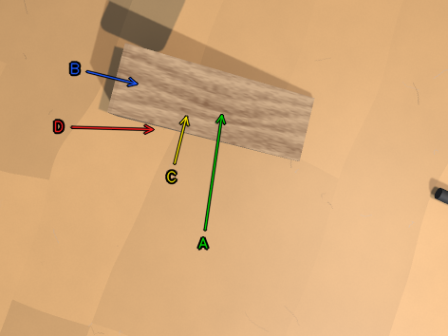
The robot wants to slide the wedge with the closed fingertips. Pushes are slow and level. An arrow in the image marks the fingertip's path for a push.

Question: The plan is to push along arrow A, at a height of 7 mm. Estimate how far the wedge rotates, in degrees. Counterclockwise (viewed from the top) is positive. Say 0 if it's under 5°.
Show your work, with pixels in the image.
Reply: The push goes from (205, 229) to (221, 115).
In the image, it goes mostly up.
The center of mass is at (190, 99).
The push's line passes right of the center of mass.
Pushing up, right of the center of mass, turns it counterclockwise.
Answer: 23
